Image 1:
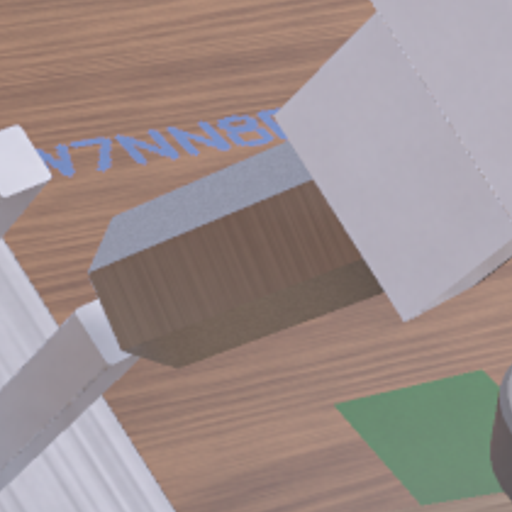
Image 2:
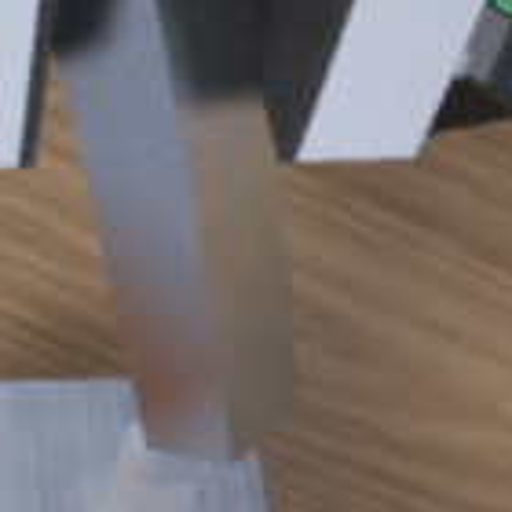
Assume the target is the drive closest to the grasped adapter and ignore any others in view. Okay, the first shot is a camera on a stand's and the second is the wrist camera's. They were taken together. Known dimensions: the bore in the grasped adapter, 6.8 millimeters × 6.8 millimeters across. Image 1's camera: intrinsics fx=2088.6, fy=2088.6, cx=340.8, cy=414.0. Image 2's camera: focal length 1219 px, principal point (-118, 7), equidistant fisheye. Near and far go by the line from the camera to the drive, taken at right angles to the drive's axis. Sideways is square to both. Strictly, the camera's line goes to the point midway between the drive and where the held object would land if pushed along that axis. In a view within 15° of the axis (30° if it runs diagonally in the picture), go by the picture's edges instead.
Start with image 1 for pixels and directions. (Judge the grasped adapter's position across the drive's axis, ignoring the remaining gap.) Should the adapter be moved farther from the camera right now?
Yes
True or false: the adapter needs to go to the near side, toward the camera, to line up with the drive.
False
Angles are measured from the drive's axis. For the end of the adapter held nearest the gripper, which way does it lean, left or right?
right
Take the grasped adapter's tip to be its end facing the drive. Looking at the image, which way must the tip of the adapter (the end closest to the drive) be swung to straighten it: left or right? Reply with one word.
right
